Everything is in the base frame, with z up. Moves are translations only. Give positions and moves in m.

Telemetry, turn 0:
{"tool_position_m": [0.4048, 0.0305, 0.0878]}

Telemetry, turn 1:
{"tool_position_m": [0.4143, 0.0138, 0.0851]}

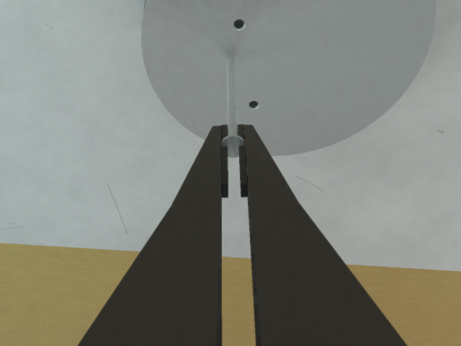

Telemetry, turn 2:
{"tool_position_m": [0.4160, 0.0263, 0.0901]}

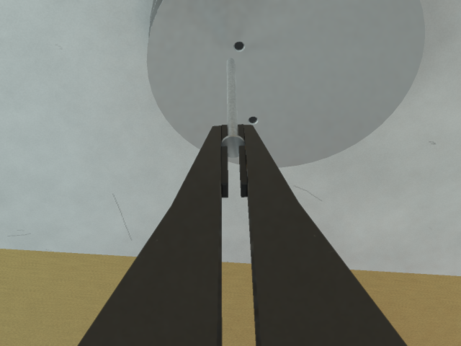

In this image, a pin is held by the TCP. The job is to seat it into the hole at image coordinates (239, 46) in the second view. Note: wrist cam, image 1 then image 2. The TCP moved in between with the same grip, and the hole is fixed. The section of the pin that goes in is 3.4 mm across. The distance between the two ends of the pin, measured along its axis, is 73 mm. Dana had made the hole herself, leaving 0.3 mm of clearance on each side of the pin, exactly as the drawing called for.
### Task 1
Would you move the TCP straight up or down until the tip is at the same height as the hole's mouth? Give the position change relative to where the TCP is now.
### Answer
[0.0000, 0.0000, -0.0052]
